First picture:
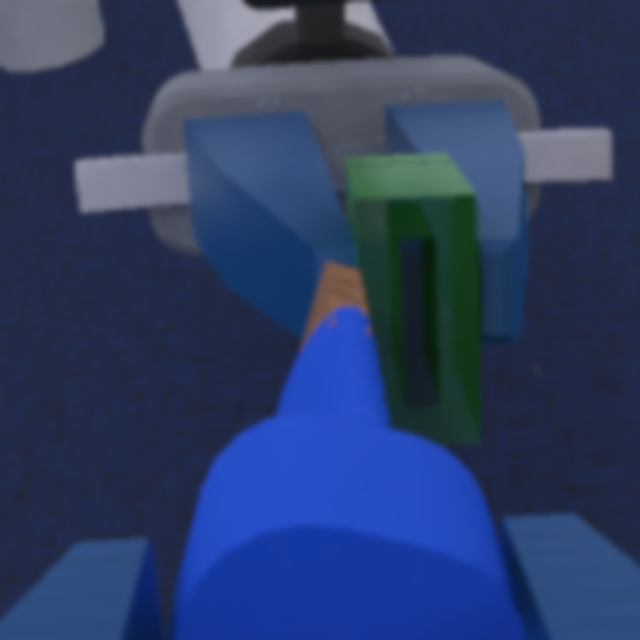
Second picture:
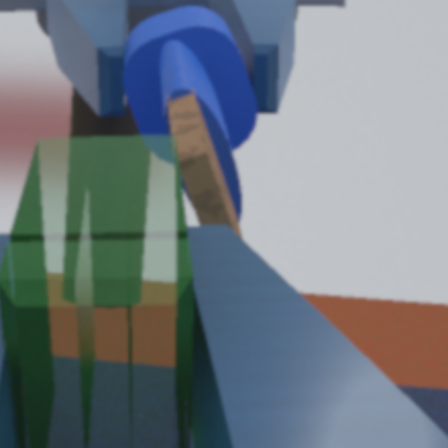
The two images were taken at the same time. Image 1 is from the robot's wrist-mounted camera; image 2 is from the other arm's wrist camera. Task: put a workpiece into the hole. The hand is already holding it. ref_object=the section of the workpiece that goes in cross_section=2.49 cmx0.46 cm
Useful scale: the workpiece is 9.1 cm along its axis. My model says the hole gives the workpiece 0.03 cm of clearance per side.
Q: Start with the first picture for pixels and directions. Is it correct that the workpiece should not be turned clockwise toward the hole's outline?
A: Yes
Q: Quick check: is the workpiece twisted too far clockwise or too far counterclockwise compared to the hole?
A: clockwise
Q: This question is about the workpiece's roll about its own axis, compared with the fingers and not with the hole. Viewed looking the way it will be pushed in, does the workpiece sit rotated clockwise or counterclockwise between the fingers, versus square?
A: clockwise
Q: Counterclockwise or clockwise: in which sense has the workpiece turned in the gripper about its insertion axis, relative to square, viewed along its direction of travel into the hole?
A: Clockwise
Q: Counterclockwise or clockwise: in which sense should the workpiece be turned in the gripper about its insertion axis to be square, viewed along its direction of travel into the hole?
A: Counterclockwise
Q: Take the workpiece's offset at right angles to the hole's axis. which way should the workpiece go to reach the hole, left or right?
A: right
